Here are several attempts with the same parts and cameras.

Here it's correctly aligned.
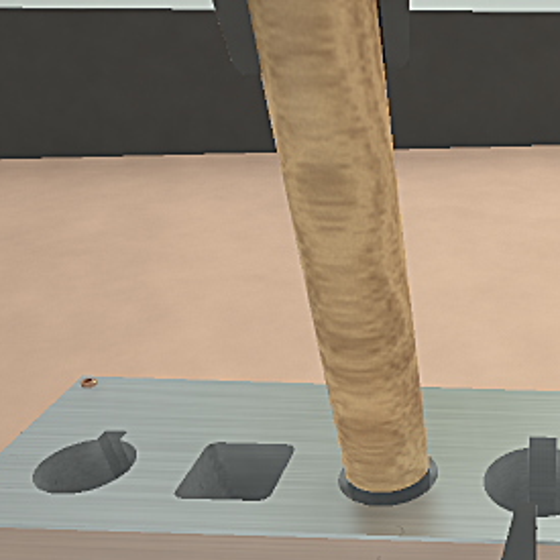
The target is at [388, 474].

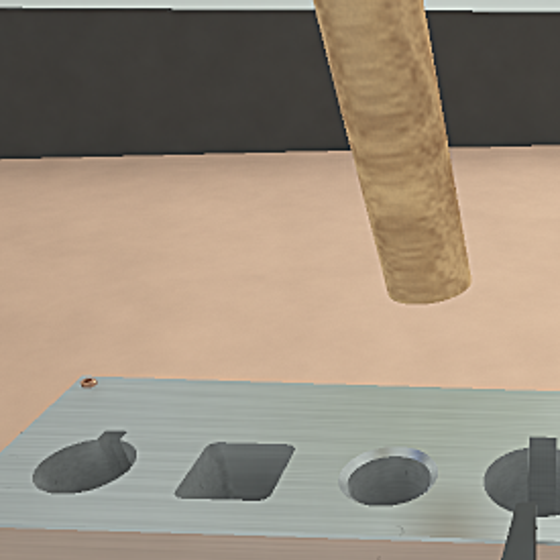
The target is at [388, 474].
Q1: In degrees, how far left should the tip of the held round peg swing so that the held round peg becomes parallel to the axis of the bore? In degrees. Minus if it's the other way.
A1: 6
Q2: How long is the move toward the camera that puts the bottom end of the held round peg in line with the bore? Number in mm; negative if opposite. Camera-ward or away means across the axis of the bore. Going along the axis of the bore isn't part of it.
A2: 23.3
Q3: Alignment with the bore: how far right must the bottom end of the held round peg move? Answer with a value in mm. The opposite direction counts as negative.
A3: -16.2

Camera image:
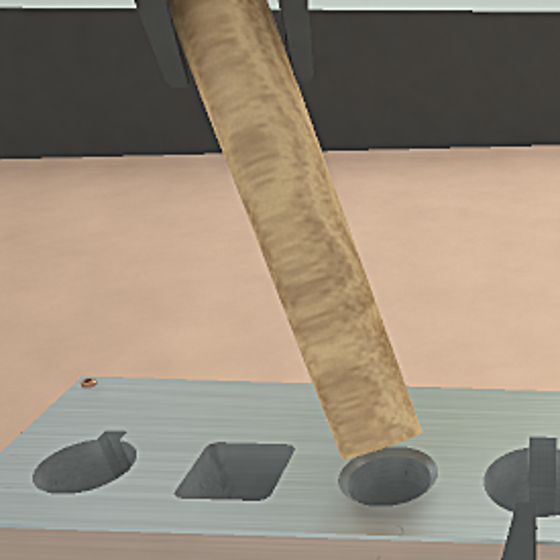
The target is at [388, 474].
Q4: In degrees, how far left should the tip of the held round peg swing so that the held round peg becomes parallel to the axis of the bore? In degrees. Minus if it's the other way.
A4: 11
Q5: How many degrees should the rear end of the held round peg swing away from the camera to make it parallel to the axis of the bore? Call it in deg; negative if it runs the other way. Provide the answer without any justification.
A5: -30
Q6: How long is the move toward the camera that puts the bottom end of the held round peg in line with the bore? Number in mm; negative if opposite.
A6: 2.9
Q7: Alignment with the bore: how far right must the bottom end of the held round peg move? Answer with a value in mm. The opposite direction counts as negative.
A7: 0.3

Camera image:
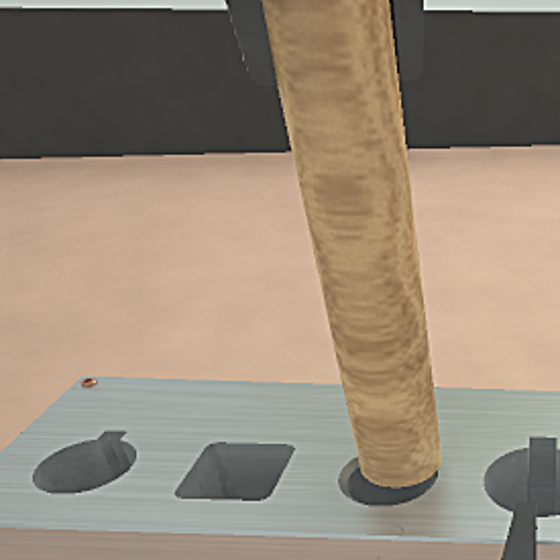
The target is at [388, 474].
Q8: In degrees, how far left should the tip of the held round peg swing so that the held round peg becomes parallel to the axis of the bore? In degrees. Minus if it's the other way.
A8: 1
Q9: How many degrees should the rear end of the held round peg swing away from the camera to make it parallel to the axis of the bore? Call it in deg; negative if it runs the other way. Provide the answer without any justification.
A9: 2
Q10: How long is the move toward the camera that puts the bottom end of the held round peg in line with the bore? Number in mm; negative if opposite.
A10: 4.0
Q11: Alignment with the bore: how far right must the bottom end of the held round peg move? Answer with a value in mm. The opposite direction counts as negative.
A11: -3.7

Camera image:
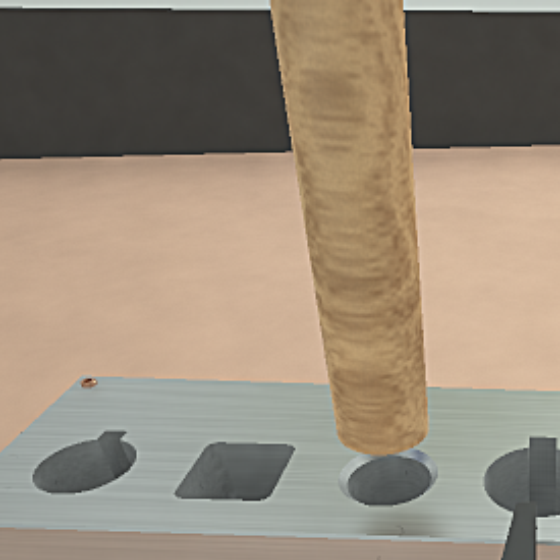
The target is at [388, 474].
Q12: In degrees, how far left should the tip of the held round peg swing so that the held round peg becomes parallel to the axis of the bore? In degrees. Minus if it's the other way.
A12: -2
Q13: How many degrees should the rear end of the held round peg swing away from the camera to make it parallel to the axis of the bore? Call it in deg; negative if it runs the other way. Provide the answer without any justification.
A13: 0
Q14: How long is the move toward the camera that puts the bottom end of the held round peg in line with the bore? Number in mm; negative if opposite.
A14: -5.6
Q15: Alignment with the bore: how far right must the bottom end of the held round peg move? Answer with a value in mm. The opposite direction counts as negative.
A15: -0.5

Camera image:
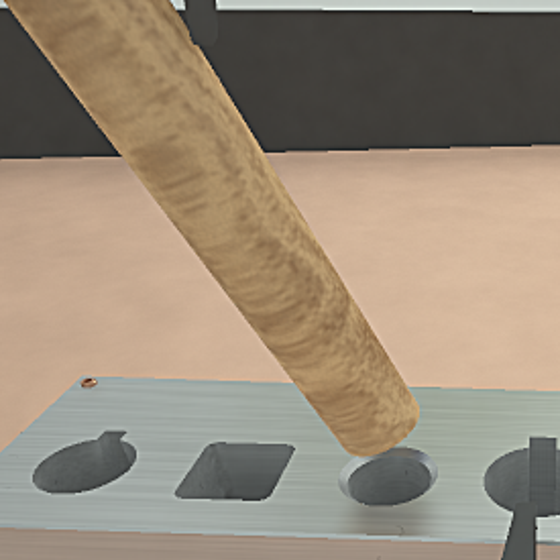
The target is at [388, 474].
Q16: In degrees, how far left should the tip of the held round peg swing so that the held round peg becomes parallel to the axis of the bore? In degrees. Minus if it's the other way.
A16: 21
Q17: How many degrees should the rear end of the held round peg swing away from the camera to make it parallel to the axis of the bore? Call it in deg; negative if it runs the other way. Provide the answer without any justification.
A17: 3
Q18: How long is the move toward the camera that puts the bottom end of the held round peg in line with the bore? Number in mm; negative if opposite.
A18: 2.0
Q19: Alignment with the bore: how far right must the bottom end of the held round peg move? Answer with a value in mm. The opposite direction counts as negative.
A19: 0.0

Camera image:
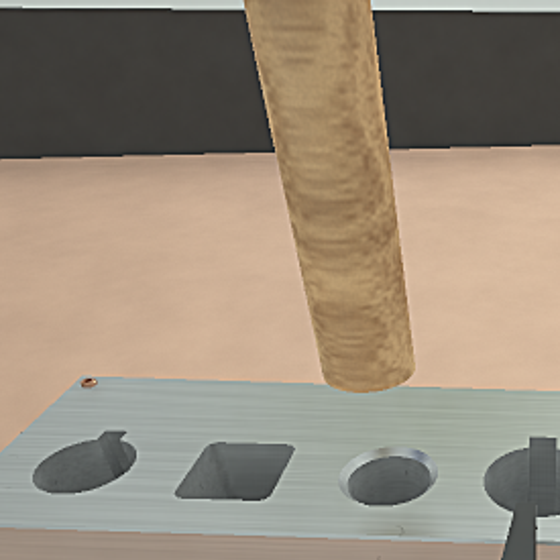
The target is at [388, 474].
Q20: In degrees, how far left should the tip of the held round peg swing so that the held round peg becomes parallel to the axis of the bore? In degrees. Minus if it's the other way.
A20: 0
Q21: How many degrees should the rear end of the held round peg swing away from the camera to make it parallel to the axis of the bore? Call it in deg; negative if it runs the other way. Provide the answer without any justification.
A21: -2
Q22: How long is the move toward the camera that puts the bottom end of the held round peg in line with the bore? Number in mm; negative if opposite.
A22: 2.5
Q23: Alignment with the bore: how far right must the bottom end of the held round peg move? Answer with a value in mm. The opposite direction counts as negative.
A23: 0.5
